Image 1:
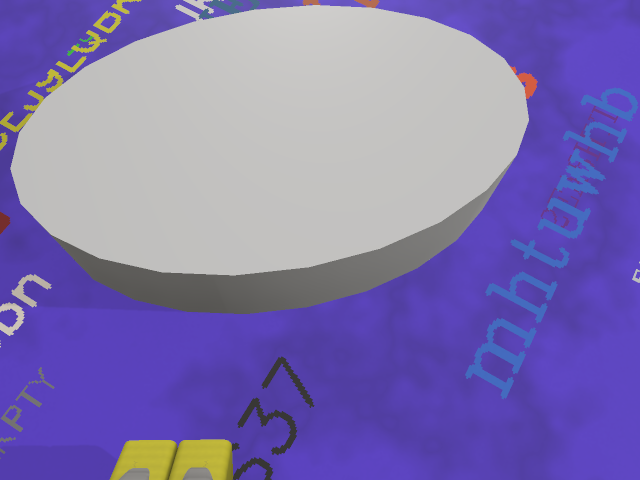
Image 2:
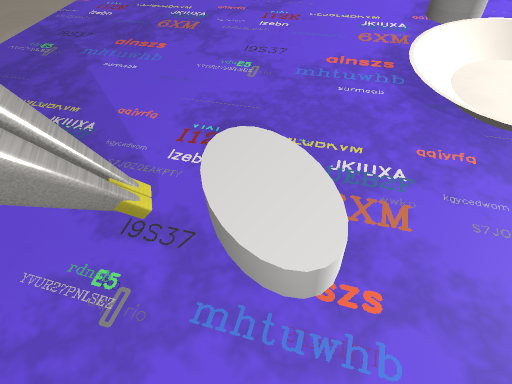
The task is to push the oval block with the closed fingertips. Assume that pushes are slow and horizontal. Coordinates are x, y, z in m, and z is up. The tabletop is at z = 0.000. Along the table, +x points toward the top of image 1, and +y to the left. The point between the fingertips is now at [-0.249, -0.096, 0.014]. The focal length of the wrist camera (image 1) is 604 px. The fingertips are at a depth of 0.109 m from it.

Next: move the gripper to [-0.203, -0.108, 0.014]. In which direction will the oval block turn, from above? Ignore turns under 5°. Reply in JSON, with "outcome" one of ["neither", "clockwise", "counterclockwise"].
{"outcome": "neither"}

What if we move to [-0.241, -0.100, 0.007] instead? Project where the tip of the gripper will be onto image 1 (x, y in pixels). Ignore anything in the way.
[208, 418]
